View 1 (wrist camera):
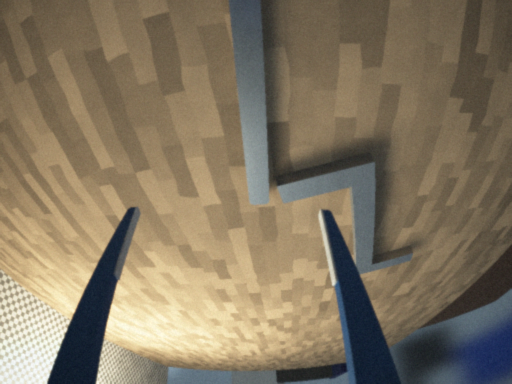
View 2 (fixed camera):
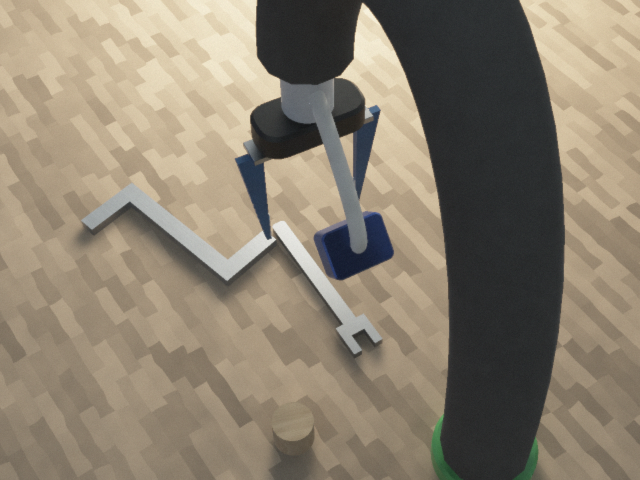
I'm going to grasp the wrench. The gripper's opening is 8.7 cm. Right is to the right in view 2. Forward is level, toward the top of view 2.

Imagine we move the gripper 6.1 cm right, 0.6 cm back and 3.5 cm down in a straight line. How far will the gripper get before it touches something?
All the way
